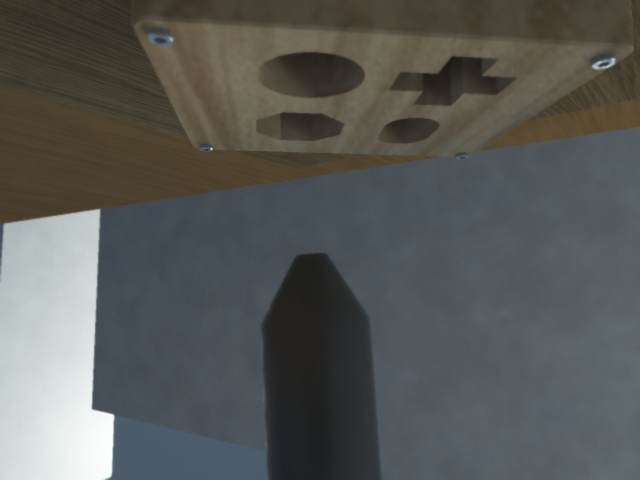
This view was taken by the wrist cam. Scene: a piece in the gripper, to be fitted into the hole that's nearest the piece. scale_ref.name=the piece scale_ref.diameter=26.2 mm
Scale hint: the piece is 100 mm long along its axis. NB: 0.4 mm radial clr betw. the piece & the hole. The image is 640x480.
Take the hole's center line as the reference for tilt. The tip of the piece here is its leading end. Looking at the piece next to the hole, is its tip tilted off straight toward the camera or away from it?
Its tip is tilted off away from the camera.
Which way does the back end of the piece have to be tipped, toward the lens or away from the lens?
Away from the lens
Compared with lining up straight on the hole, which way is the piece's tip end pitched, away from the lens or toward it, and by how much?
Away from the lens, 2°
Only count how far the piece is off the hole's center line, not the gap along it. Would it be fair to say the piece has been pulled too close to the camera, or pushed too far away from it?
pushed
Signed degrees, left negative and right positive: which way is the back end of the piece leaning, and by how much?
+4°
